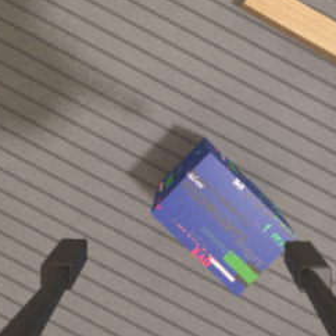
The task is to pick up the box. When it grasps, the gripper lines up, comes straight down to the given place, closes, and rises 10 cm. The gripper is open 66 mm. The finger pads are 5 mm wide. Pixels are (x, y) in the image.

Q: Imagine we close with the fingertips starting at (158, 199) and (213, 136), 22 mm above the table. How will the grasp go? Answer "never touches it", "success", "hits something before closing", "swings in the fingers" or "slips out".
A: success
